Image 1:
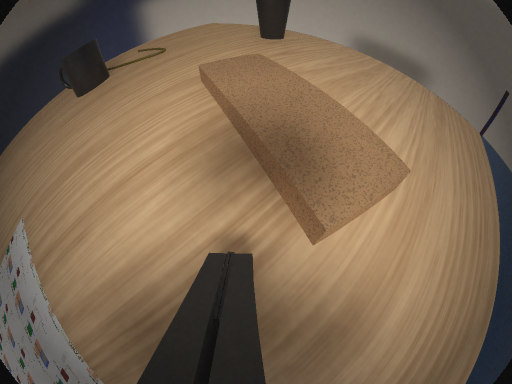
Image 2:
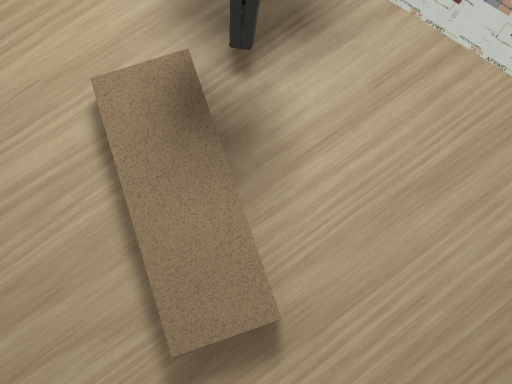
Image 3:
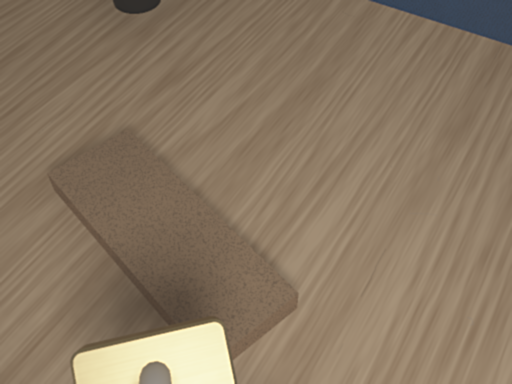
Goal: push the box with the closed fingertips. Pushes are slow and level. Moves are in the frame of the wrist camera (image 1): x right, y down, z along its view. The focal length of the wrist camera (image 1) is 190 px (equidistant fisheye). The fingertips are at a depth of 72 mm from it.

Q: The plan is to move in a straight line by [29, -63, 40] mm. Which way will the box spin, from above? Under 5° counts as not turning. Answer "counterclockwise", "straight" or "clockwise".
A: counterclockwise

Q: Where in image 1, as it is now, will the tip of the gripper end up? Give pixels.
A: [288, 140]

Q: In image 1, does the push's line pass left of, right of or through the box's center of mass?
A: Right of it
